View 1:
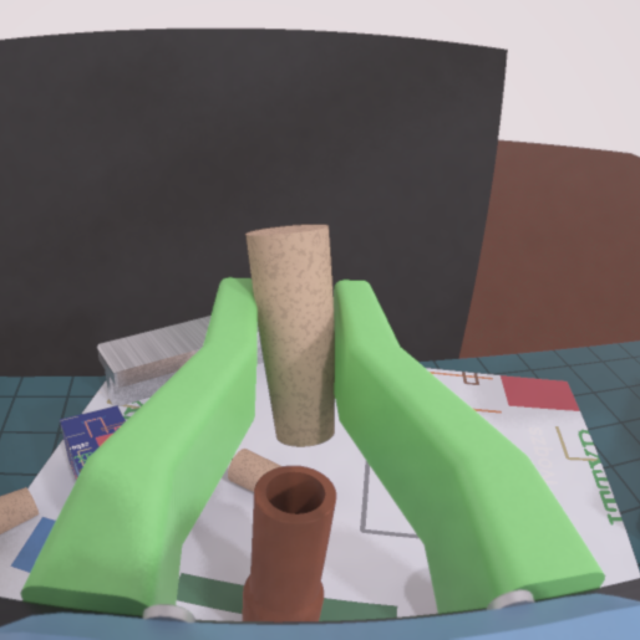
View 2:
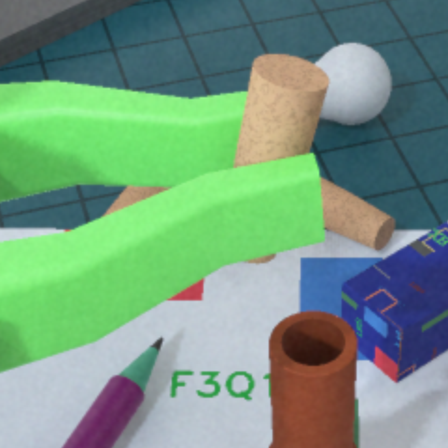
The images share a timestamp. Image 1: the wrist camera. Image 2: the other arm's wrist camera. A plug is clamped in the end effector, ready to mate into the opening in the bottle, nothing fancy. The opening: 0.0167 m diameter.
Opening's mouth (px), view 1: (295, 492)
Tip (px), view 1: (305, 433)
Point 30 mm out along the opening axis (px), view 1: (304, 409)
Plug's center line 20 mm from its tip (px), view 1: (298, 348)
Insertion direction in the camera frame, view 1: [-0.01, 0.90, 0.43]
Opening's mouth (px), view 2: (313, 341)
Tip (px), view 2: (249, 247)
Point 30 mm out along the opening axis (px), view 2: (313, 257)
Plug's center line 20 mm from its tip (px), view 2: (266, 174)
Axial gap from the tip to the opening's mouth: 35.0 mm
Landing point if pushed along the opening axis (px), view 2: (254, 347)
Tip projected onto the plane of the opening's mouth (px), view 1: (294, 533)

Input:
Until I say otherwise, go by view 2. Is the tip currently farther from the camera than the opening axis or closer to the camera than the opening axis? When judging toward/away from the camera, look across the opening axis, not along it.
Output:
Closer

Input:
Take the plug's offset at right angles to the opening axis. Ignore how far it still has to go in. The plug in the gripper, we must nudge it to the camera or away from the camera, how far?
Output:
Away from the camera, 1.3 mm.

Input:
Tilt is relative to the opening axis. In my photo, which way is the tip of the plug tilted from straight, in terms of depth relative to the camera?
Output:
Toward the camera

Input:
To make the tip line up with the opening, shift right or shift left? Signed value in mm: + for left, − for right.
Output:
-15.3

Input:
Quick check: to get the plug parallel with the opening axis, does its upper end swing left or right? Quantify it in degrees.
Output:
14° left
